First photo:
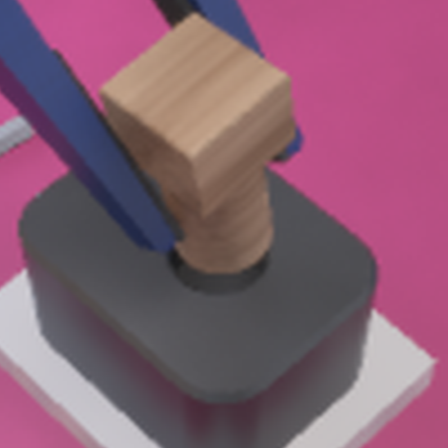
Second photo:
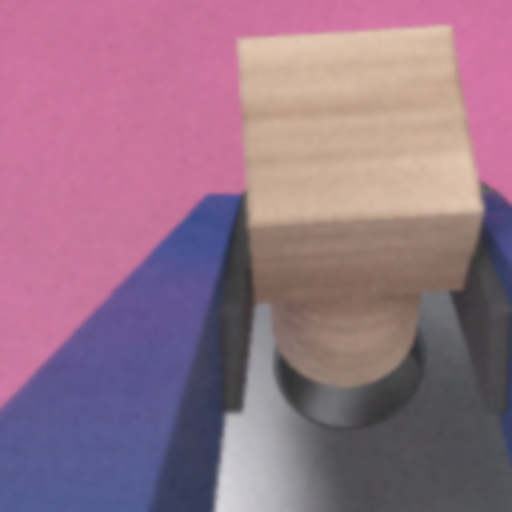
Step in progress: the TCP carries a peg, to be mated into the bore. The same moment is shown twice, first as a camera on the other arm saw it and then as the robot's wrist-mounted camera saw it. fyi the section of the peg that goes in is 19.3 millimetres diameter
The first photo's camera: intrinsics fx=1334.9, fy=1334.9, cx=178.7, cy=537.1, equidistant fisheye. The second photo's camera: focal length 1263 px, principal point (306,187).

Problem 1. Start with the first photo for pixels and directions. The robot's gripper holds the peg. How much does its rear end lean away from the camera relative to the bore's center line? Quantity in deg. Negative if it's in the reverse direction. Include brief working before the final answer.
If it were straight, the peg would be seen about 36° from end-on
It's seen about 33° from end-on
Its rear end leans 36 - 33 = 3° towards the camera, so its tip points away from the camera
=> -3

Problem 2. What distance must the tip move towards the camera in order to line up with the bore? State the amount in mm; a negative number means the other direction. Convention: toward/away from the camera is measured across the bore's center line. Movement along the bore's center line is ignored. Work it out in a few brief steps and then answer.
The first photo: tip at (223,232), bore at (218,251)
The second photo: tip at (343,318), bore at (348,356)
Let g be the gap along the axis, d the offset away from the first photo's camera, and s the offset to the right in the first photo
s ≈ 0.9 mm
In the first photo it looks 3.9 mm out along the axis: 0.58 g + 0.81 d = 3.9
In the second photo it looks 5.0 mm out along the axis: 0.42 g - 0.57 d + 0.71 s = 5.0
Solving: g = 8.6 mm, d = -1.3 mm
=> -1.3

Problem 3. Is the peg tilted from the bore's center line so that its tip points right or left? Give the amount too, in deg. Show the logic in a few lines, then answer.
Tip at (223,232)
30 mm back along its center line: (205,142)
If it were straight, that would be at (223,132)
The difference has a component of 18.3 px left
At about 5.67 px/mm, that's 18.3 / 5.67 = 3.2 mm
Its rear end leans asin(3.2 / 30) = 6° that way, so its tip points right
=> 6 degrees right

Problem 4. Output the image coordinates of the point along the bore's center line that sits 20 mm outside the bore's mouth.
(218,190)

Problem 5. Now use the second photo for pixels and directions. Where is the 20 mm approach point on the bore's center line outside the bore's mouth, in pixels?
(333,290)

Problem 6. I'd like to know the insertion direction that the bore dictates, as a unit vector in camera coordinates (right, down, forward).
[0.13, 0.52, 0.84]

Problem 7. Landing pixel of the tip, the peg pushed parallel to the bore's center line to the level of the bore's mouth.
(349,345)

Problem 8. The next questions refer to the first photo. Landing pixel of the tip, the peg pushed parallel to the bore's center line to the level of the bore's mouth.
(223,257)
